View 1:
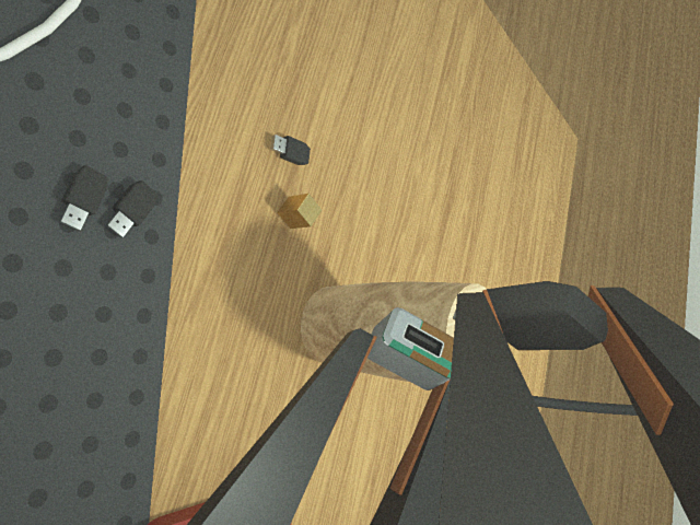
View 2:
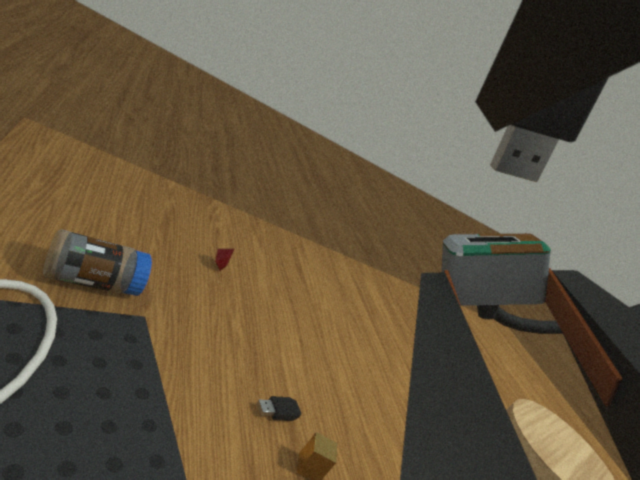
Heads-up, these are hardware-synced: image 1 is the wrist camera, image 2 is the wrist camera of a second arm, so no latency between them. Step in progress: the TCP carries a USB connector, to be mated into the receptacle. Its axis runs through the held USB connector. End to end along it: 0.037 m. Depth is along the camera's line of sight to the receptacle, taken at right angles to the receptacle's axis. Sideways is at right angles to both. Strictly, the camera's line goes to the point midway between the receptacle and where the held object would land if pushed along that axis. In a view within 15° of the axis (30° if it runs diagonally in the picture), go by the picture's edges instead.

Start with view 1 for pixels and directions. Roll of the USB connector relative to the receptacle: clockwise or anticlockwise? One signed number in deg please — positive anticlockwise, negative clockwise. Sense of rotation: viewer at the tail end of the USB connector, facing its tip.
3
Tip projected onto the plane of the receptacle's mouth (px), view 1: x=438, y=343
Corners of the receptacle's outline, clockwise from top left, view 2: x=465, y=237, x=512, y=236, x=519, y=241, x=470, y=242
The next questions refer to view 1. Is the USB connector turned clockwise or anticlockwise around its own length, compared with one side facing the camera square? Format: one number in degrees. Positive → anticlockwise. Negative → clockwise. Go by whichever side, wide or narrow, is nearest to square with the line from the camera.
-33
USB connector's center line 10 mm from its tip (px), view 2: x=530, y=137
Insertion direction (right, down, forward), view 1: [-0.36, 0.46, 0.81]
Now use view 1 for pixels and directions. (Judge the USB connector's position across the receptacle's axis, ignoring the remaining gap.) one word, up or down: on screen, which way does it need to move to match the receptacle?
up
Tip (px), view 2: x=513, y=174
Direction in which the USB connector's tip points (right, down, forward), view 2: [-0.27, 0.86, 0.44]
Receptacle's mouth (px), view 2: x=492, y=239
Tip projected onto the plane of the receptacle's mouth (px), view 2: x=508, y=237
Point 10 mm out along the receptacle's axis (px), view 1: x=439, y=328
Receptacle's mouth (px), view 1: x=423, y=340
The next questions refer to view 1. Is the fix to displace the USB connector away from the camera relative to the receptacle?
No
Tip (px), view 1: x=468, y=322
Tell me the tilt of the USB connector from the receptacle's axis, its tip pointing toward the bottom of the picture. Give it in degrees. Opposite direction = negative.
-21
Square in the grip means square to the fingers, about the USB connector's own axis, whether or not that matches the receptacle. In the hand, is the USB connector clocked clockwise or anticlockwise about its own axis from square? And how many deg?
30 degrees clockwise
